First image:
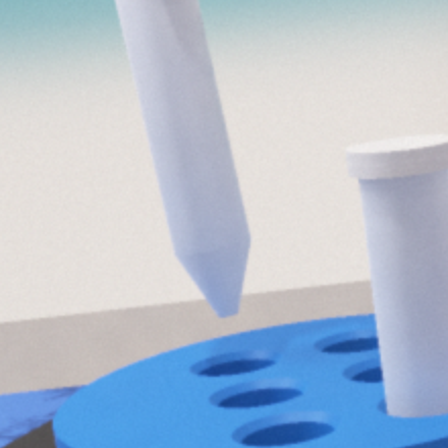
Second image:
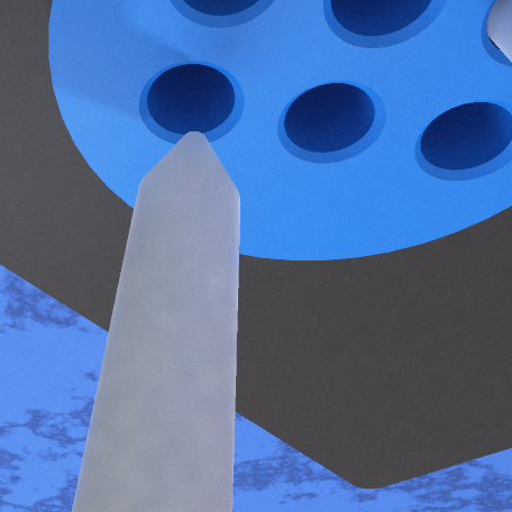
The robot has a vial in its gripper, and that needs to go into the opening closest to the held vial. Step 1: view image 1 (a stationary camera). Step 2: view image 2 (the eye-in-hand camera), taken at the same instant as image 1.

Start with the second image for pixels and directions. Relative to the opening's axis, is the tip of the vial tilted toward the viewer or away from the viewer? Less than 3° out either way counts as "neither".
neither
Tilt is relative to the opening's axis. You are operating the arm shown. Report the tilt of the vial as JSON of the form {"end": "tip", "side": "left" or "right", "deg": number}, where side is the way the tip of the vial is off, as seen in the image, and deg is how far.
{"end": "tip", "side": "right", "deg": 8}
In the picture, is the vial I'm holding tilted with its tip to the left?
No
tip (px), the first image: (228, 315)
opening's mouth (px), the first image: (236, 362)
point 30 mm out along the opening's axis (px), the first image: (219, 255)
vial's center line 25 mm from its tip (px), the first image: (208, 224)
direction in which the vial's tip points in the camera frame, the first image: [0.20, 0.97, 0.17]
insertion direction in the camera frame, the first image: [0.11, 0.96, 0.27]
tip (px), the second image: (194, 139)
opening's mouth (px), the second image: (191, 105)
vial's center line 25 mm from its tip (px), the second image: (185, 221)
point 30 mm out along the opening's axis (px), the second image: (199, 190)
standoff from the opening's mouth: 13.4 mm
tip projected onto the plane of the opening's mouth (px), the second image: (191, 105)
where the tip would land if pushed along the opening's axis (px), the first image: (236, 363)
